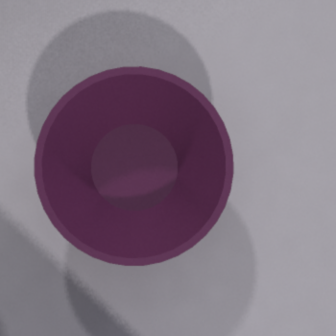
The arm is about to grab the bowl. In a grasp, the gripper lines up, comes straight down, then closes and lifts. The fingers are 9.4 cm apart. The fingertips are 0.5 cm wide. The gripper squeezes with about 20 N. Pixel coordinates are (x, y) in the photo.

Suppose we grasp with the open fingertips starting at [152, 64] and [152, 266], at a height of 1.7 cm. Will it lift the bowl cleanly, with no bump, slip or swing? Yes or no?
Yes
